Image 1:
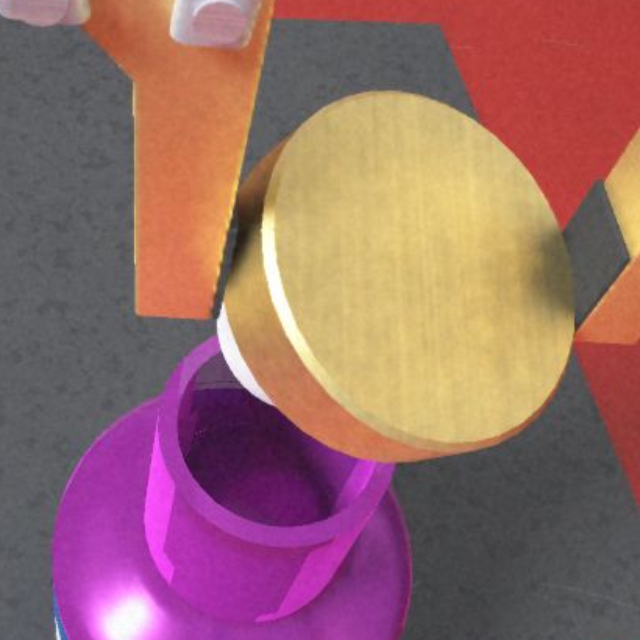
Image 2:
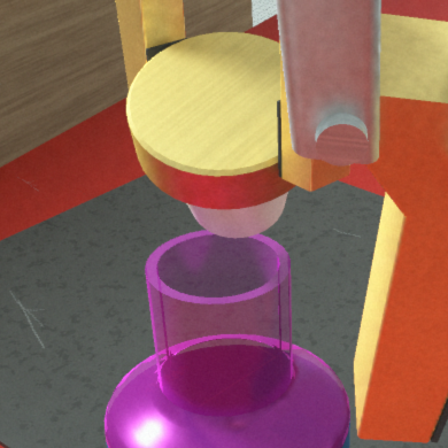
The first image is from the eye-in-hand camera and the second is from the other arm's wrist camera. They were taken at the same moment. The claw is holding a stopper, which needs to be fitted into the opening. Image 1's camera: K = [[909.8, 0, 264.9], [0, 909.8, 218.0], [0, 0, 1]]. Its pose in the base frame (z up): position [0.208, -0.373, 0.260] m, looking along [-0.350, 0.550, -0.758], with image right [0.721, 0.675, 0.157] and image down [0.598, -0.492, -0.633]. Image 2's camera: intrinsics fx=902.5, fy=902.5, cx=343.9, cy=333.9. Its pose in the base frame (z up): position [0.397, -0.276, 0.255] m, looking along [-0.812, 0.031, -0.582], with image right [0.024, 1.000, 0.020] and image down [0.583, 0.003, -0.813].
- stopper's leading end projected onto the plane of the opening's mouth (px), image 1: (274, 380)
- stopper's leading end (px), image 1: (291, 328)
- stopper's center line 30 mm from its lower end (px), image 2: (227, 124)
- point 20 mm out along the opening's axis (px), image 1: (301, 366)
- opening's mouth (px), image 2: (218, 264)
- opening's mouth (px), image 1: (279, 426)
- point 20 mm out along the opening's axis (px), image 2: (213, 200)
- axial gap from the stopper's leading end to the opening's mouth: 17.0 mm
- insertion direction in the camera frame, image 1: [-0.16, 0.63, 0.76]
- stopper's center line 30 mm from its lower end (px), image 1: (394, 278)
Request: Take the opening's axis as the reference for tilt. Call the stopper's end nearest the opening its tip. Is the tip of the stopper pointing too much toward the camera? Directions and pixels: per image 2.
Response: No
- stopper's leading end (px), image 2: (238, 199)
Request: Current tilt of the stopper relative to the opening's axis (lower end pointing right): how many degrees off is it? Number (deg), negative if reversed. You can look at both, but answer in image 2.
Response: +3
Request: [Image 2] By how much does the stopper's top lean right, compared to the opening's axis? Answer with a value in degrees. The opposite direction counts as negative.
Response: -3
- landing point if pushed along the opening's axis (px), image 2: (240, 252)
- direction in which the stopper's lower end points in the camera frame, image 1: [-0.43, 0.32, 0.84]
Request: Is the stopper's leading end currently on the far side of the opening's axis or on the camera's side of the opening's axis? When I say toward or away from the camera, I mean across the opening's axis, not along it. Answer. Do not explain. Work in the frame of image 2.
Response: far side
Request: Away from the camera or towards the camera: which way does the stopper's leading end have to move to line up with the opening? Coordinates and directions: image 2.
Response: towards
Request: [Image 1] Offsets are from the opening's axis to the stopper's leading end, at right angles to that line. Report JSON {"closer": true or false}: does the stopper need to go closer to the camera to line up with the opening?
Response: {"closer": true}
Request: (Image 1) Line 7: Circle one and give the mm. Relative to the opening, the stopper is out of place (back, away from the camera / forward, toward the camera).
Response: Back, away from the camera, 8.1 mm
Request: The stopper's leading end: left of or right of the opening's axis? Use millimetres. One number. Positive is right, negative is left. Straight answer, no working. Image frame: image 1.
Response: -3.3
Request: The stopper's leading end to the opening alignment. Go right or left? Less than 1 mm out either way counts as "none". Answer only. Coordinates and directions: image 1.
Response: right
